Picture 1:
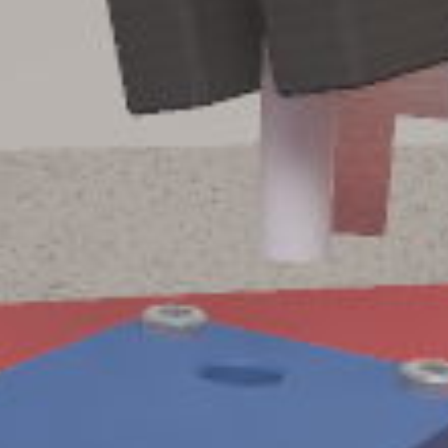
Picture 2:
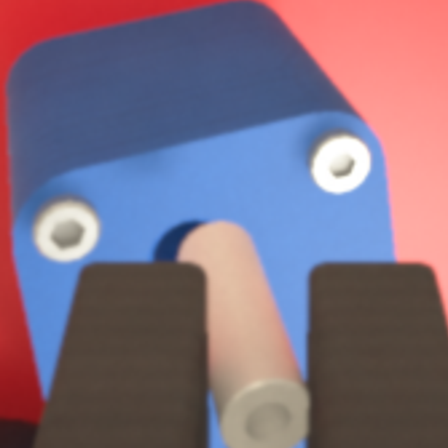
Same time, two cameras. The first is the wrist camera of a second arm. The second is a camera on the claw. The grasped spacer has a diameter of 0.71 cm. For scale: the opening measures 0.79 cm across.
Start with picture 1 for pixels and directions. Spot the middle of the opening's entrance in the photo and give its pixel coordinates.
[240, 371]
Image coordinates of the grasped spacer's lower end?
[293, 252]
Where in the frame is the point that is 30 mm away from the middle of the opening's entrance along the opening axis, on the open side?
[263, 55]
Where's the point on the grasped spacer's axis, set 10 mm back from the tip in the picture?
[297, 149]
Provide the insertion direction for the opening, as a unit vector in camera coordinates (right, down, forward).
[-0.08, 0.92, 0.37]
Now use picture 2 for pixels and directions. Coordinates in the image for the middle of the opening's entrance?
[191, 258]
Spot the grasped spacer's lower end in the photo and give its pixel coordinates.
[216, 255]
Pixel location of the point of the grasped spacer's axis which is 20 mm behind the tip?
[265, 413]
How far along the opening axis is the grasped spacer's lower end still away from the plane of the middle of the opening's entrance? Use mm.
11 mm
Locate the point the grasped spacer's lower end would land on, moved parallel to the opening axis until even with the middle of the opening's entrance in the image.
[194, 198]
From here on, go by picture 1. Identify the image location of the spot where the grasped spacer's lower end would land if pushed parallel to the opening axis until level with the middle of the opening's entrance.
[285, 358]
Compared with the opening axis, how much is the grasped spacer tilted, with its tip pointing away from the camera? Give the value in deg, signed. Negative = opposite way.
0
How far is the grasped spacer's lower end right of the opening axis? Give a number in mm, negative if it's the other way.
4
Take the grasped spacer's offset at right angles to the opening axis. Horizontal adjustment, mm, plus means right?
-4 mm
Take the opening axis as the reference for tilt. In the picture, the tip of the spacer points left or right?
right
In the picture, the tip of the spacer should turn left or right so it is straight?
left
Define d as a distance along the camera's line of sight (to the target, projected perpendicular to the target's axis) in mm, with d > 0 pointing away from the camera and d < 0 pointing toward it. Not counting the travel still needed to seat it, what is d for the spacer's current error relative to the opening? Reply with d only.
5
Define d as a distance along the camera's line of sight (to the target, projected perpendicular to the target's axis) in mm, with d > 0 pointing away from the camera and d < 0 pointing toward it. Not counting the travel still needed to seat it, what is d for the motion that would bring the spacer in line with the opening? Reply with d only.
-5
